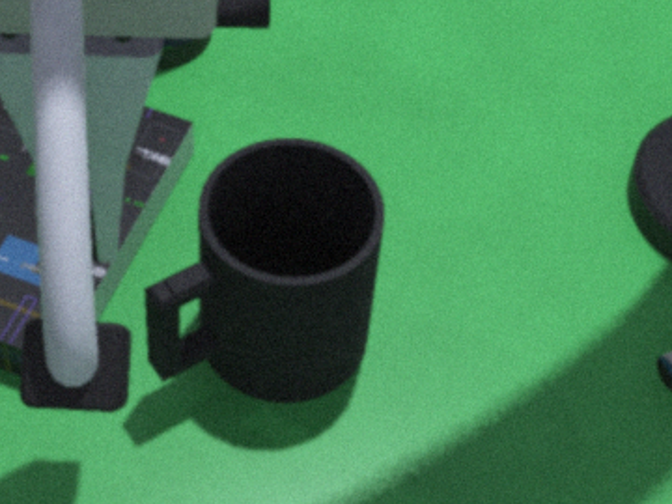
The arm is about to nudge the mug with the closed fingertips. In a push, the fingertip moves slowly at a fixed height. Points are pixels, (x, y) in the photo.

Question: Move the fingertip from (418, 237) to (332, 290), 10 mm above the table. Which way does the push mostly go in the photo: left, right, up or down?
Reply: left

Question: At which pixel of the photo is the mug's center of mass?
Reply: (274, 287)

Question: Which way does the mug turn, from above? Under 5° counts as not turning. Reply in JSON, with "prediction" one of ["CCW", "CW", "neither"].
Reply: {"prediction": "neither"}
